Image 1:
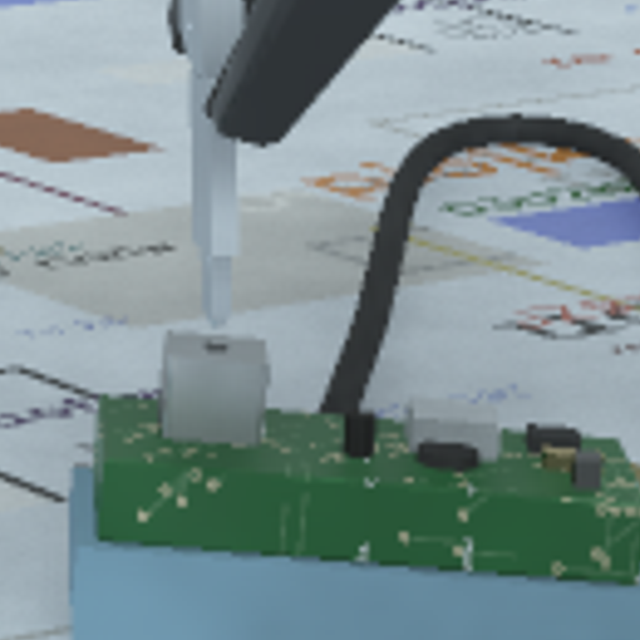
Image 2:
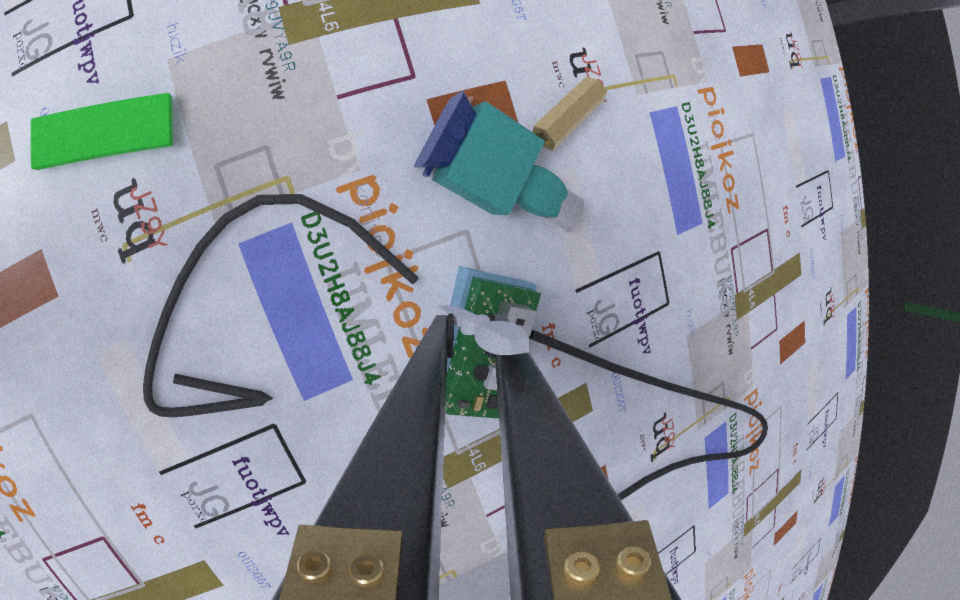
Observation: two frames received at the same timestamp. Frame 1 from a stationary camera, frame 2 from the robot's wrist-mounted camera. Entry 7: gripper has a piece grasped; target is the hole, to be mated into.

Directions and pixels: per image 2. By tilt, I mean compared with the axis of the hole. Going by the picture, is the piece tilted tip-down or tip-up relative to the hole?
tip-down
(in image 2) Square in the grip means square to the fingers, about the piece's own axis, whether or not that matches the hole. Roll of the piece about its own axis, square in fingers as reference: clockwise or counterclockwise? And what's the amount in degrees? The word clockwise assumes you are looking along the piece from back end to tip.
Hard to tell from this view: probably between 24° clockwise and 6° counterclockwise. A closer look or another angle would help.
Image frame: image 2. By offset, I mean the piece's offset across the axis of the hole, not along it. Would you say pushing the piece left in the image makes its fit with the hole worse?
Yes
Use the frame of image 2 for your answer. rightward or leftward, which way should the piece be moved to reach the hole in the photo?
rightward
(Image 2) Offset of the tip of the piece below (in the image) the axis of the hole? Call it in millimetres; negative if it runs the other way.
-14
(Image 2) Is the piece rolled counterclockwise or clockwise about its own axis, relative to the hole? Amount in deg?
Unclear from this view: probably between 4° counterclockwise and 35° counterclockwise. A closer look or another angle would help.
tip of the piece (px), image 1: (217, 326)
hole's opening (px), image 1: (216, 347)
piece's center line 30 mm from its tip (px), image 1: (211, 48)
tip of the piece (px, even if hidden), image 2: (440, 307)
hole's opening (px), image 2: (520, 322)
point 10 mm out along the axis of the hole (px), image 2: (531, 329)
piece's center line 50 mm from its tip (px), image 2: (497, 335)
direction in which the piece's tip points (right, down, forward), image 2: [-0.37, -0.13, 0.92]
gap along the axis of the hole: 12 mm
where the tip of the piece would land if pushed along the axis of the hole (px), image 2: (431, 299)
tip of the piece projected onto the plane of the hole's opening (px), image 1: (206, 434)
